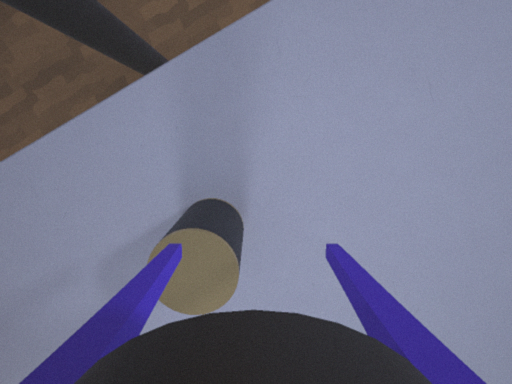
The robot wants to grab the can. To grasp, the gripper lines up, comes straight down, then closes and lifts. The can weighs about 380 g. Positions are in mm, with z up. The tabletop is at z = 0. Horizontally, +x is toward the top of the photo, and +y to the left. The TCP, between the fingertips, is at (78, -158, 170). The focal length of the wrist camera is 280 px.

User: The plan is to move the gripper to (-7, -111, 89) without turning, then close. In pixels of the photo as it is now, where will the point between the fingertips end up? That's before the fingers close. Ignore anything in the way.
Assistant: (201, 300)

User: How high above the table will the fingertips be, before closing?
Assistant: 89 mm

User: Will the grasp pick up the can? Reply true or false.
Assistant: false
